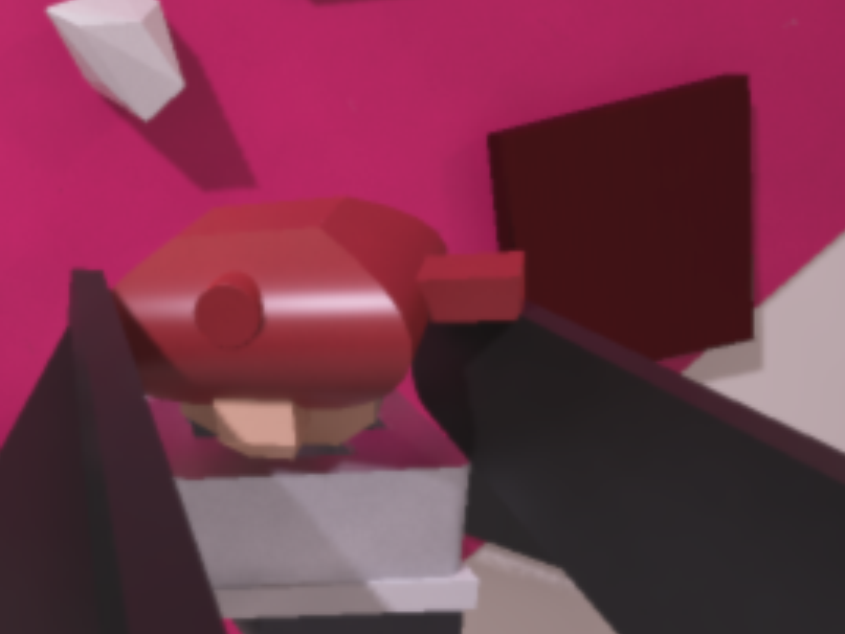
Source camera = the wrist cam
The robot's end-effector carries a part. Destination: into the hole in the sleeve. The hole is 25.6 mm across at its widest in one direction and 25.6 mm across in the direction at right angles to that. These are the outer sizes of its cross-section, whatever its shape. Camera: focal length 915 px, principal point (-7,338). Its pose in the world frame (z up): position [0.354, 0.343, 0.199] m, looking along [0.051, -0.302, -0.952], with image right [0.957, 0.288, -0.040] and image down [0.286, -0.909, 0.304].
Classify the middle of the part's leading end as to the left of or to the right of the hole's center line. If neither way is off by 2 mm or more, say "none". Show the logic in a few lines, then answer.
Leading end at (285,432), hole at (283,415)
Gap along the axis ≈ 2.0 mm
Pushed straight in, it lands at (284,447)
Its miss has a component of 2.7 px right
Scale that way ≈ 7.75 px/mm
Offset = 2.7 / 7.75 = 0.3 mm
Answer: none
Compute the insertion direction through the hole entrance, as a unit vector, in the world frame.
[0.36, -0.93, 0.00]
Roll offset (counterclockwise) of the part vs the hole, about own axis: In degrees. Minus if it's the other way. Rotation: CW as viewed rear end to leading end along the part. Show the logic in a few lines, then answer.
Across its leading end, its midline runs from (231,430) to (342,435)
Matched to the hole, that would run from (230,441) to (341,423)
So it's rolled about 28° clockwise
Answer: -28
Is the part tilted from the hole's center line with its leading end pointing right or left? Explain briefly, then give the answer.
Leading end at (285,432)
20 mm back along its center line: (269,285)
If it were straight, that would be at (289,283)
The difference has a component of 20.1 px left
At about 8.51 px/mm, that's 20.1 / 8.51 = 2.4 mm
Its rear end leans asin(2.4 / 20) = 7° that way, so its leading end points right
Answer: right
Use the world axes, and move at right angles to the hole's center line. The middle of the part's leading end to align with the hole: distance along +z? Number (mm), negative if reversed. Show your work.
Move right ≈ -0.3 mm, along [0.90, 0.34, 0.26]
Move to the far side ≈ 10.6 mm, along [0.24, 0.09, -0.97]
z: -0.3 × 0.26 + 10.6 × -0.97 = -10.4 mm
Answer: -10.4
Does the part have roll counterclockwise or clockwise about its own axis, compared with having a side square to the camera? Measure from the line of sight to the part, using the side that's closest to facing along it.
clockwise
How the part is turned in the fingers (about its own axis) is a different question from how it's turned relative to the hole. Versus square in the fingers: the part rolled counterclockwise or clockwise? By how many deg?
clockwise, 28°
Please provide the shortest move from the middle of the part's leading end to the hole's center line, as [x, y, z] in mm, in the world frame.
[2.3, 0.9, -10.3]
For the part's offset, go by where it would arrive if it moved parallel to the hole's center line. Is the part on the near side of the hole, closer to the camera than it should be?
Yes
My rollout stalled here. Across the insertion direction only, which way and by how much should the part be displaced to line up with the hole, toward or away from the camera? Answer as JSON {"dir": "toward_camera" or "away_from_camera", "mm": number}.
{"dir": "away_from_camera", "mm": 10.6}
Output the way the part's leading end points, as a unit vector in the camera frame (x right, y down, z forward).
[0.19, 0.94, 0.29]
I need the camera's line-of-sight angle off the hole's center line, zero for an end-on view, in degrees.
67°
